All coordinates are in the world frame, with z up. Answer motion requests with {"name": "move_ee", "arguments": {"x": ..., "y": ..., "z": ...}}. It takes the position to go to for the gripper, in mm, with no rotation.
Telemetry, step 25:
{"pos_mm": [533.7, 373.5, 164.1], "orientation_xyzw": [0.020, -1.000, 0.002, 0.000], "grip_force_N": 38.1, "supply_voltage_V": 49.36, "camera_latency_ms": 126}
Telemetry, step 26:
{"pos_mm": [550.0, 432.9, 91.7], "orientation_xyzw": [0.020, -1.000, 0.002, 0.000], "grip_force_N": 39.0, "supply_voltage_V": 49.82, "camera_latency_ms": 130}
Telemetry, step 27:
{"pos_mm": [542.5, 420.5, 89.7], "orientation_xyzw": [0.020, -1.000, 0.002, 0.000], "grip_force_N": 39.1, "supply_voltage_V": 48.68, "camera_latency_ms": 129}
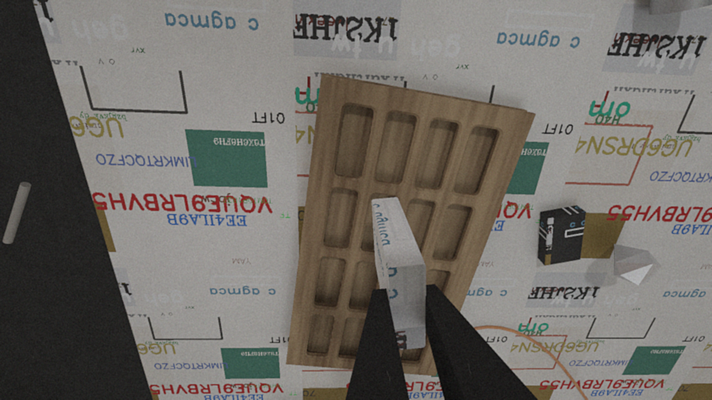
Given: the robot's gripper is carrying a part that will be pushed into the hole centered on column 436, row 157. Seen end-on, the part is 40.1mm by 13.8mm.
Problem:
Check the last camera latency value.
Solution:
129 ms
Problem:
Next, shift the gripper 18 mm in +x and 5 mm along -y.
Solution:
{"name": "move_ee", "arguments": {"x": 560.5, "y": 415.5, "z": 89.7}}
